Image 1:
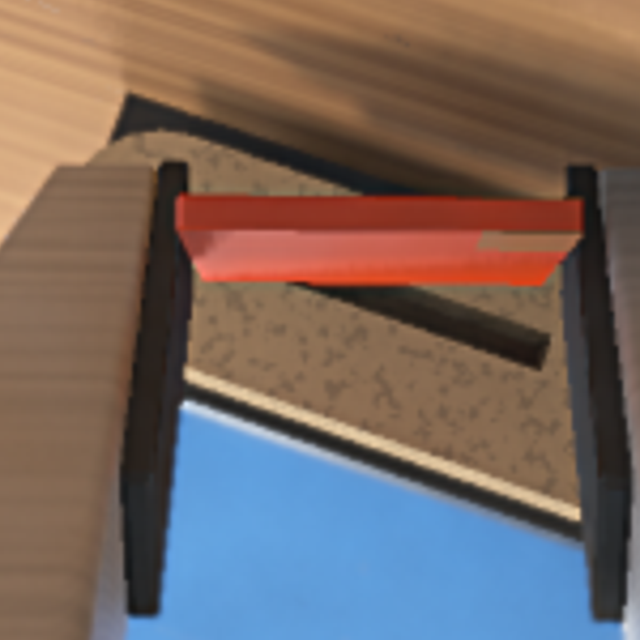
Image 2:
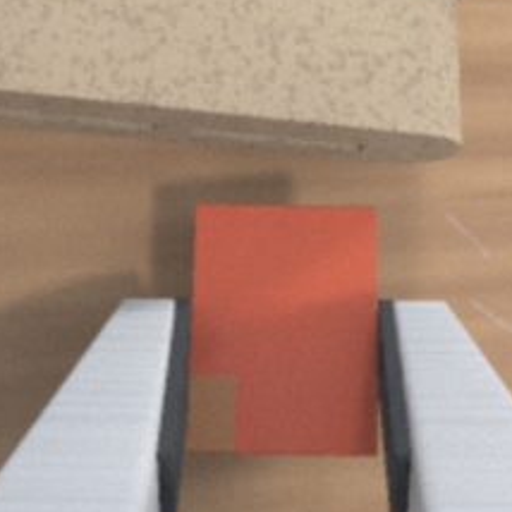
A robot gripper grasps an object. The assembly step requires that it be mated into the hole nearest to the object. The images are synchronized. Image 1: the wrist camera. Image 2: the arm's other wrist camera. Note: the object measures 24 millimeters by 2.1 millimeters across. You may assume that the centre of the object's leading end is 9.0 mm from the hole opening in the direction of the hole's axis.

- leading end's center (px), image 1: (372, 268)
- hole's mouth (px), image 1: (388, 297)
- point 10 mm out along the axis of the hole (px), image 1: (389, 284)
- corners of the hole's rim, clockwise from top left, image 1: (238, 224), (552, 334), (541, 372), (225, 261)
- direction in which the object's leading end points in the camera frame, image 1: [0.01, 0.30, 0.95]
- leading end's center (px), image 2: (286, 206)
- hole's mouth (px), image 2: (278, 139)
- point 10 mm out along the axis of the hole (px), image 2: (277, 212)
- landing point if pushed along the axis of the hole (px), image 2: (287, 142)
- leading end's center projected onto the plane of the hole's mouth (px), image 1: (371, 281)
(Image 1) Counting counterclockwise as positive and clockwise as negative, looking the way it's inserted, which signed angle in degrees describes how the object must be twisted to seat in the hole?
-19°
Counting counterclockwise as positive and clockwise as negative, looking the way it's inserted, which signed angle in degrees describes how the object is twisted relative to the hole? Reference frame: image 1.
19°
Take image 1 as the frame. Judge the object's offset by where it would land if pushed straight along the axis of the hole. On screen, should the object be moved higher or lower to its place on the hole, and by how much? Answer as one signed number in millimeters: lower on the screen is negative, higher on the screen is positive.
-1.2 mm
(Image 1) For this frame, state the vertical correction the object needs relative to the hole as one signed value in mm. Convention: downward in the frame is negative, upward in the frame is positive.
-1.2 mm
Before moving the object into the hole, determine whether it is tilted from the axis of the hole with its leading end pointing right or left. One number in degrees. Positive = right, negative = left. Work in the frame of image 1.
-1
